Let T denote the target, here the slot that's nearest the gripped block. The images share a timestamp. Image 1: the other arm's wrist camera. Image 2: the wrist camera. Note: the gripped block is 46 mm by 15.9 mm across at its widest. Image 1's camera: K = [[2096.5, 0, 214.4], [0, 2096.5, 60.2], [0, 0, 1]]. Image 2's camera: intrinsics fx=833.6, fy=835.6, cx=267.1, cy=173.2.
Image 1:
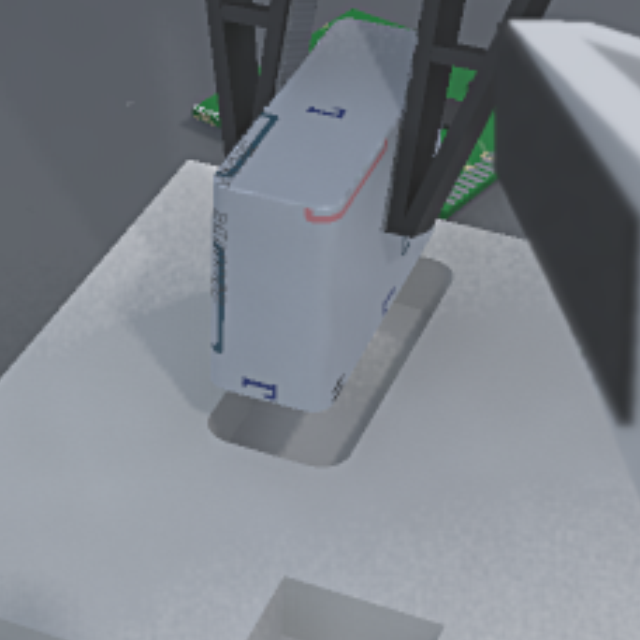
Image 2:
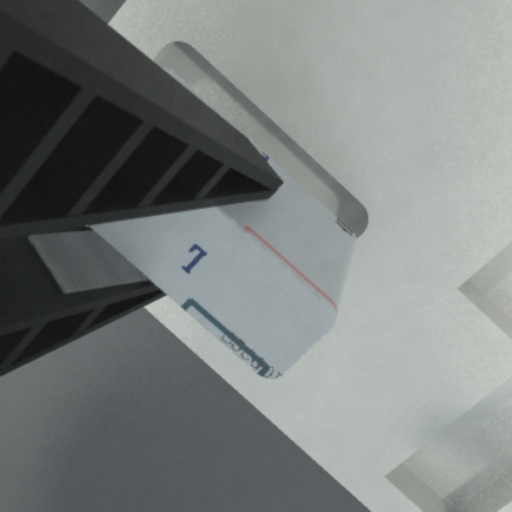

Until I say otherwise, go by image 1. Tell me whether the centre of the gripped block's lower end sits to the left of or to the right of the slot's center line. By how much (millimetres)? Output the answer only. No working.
Left, 1.4 mm
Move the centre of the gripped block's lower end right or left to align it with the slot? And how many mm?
Right, 1.4 mm
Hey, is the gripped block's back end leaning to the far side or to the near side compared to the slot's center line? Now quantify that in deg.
0 degrees
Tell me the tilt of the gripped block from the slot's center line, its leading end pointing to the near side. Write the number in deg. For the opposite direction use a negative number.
0
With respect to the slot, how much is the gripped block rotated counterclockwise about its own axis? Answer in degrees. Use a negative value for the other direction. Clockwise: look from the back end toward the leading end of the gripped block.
1
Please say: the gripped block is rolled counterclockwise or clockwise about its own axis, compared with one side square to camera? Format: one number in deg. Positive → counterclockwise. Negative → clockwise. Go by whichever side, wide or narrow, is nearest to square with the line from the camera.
-18
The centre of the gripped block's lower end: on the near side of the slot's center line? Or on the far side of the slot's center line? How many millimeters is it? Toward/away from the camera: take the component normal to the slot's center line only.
Near side, 0.5 mm
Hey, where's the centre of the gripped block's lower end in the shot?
(328, 300)
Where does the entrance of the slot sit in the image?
(337, 344)
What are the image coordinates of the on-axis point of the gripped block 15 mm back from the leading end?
(332, 203)
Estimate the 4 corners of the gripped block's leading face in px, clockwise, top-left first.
(329, 200), (438, 225), (326, 418), (203, 386)
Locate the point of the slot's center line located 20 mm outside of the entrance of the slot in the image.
(343, 217)
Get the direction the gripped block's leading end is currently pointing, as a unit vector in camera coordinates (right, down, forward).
[-0.01, 0.88, 0.48]
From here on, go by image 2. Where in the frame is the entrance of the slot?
(244, 162)
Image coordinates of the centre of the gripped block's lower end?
(234, 182)
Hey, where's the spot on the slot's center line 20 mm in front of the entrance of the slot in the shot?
(216, 197)
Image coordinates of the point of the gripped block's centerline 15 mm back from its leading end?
(211, 212)
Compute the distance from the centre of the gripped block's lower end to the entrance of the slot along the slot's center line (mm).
7.4 mm
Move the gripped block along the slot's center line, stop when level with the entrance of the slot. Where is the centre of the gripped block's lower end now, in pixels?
(244, 170)
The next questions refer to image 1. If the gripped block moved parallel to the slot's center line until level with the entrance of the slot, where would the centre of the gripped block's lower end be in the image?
(325, 346)
